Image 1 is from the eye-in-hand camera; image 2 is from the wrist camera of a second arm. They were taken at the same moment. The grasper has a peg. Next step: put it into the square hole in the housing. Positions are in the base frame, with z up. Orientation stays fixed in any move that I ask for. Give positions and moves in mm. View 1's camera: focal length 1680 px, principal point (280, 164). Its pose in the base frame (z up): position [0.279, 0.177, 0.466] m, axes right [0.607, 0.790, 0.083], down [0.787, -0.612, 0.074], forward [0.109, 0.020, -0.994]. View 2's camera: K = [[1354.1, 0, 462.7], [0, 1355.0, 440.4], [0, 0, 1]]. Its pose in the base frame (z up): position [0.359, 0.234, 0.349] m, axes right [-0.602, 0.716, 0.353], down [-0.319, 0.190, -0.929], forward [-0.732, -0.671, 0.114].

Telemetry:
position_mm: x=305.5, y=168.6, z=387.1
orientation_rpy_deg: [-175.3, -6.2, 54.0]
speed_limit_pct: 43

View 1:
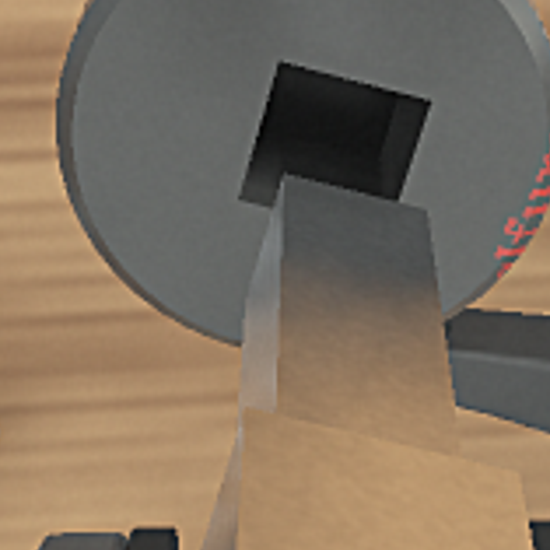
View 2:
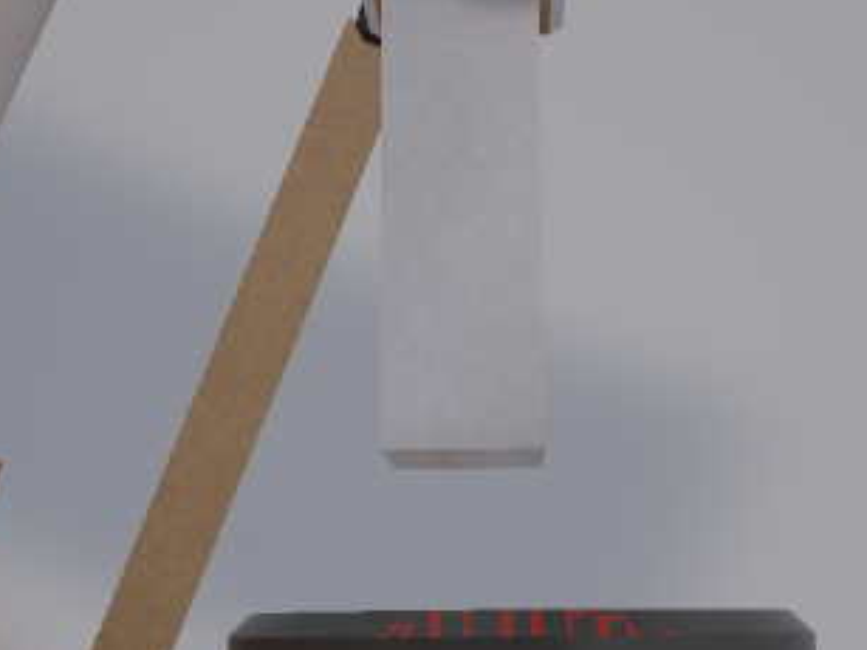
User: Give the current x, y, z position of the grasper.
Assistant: x=305.5, y=168.6, z=387.1
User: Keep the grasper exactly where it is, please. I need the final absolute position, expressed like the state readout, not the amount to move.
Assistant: x=305.5, y=168.6, z=387.1
